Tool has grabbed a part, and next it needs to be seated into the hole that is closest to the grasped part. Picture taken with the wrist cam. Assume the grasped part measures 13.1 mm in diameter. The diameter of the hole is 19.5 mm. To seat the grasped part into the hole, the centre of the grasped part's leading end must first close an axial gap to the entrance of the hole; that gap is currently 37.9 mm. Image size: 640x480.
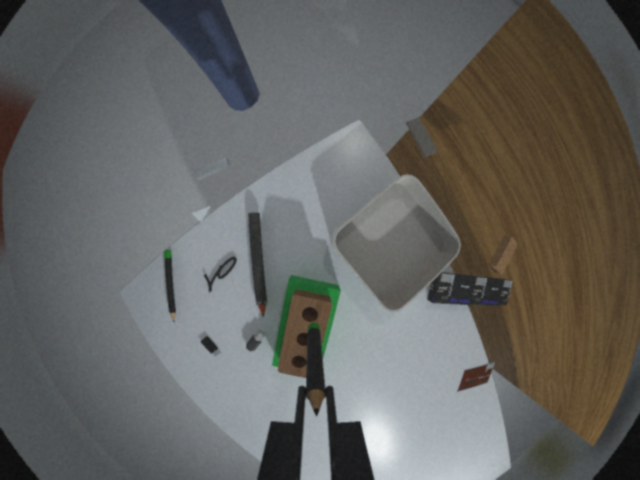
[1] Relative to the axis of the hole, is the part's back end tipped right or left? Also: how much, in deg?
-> 1 degree right

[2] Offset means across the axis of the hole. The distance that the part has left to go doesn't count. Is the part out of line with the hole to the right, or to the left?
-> right
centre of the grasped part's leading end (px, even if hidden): (313, 327)
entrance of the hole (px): (309, 314)
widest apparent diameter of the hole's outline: 16 px
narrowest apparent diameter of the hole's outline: 15 px
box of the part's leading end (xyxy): [308, 323, 319, 332]
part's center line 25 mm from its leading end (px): (314, 339)
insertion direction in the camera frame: [0.00, 0.00, 1.00]
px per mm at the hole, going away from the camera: 0.8
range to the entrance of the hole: 28.0 cm
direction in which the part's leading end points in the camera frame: [-0.02, -0.05, 1.00]
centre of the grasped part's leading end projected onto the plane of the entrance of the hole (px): (314, 315)
